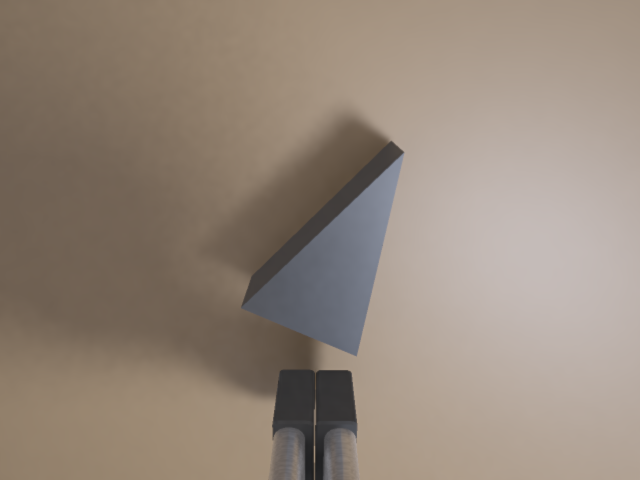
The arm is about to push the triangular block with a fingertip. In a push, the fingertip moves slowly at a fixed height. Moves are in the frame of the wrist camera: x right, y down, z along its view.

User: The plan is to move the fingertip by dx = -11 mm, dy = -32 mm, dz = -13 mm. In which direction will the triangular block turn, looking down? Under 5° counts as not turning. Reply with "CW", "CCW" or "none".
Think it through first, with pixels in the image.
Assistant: The push goes from (315, 405) to (269, 299).
In the image, it goes mostly up.
The center of mass is at (330, 264). Projected to the push's height, it's at (330, 271).
The push's line passes left of the center of mass.
Pushing up, left of the center of mass, turns it clockwise.
Answer: CW

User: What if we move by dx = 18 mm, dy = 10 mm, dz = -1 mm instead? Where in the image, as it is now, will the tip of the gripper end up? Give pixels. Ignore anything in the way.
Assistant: (379, 442)
